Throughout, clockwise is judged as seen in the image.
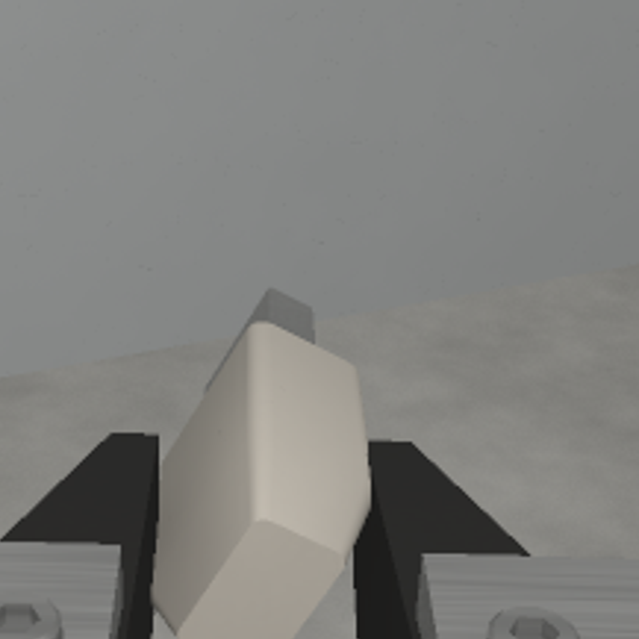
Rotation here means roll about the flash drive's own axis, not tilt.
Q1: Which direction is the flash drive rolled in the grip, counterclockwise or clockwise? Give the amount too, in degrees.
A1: clockwise, 27.5°
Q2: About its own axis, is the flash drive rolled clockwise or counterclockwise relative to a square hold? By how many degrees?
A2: clockwise, 27.5°
